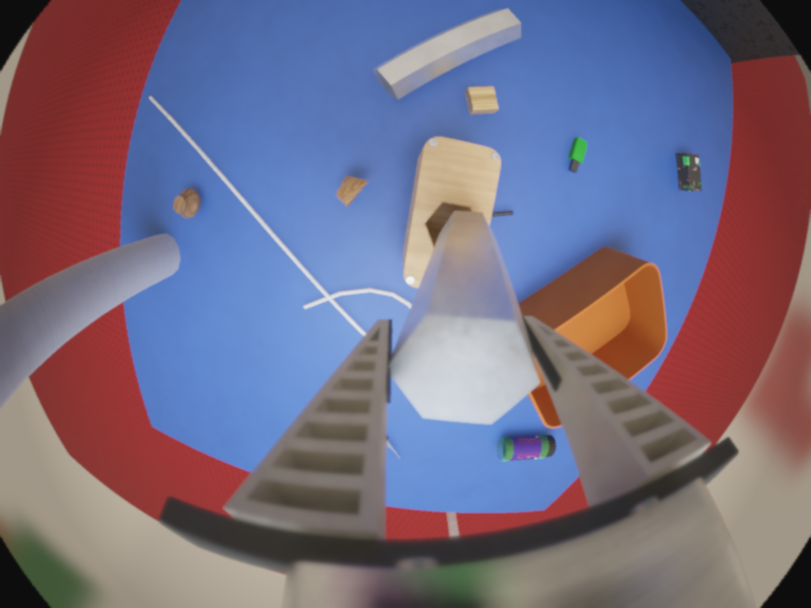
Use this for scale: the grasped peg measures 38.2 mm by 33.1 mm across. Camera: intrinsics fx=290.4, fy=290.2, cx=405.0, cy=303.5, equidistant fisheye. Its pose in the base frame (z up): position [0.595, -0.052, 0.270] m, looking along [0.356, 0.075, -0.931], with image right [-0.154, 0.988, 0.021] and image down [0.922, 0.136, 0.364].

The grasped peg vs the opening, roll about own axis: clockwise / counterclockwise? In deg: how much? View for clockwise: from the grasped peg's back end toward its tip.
counterclockwise, 9 degrees

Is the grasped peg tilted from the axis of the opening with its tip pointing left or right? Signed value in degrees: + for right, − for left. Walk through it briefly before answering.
Tip at [467, 235]
50 mm back along its center line: [467, 257]
If it were straight, that would be at [489, 248]
The difference has a component of 20.2 px left
At about 1.85 px/mm, that's 20.2 / 1.85 = 10.9 mm
Its back end leans asin(10.9 / 50) = 13° that way, so its tip points right
Answer: +13

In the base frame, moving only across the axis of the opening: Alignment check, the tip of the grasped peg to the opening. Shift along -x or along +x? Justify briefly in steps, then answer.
Move right ≈ -8.9 mm, along [-0.15, 0.99, 0.00]
Move toward the bottom of the picture ≈ -3.7 mm, along [0.99, 0.15, 0.00]
x: -8.9 × -0.15 + -3.7 × 0.99 = -2.3 mm
Answer: -x

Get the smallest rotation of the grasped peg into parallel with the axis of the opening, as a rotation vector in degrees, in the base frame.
[-12, -8, 0]

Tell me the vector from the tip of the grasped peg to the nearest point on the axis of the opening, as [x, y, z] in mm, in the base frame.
[-2.3, -9.3, 0.0]

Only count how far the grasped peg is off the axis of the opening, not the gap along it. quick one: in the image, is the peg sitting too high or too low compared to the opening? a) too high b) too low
b

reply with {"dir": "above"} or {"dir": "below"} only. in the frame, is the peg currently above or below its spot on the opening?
{"dir": "below"}

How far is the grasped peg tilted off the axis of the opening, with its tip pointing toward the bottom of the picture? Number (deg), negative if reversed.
-6

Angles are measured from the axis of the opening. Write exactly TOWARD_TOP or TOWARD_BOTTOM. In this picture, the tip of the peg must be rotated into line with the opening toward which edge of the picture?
TOWARD_BOTTOM

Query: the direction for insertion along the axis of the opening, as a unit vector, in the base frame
[0.00, 0.00, -1.00]

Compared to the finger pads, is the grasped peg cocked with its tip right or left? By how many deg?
right, 13 degrees
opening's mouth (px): [452, 227]
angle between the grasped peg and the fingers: 13 degrees
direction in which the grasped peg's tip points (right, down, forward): [0.20, -0.45, 0.87]

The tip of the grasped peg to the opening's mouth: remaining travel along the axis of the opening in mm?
Unclear from nearly end-on: about 4 to 25 mm. A look from the side would settle it.
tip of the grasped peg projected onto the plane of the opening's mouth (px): [464, 233]
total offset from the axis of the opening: 9.6 mm
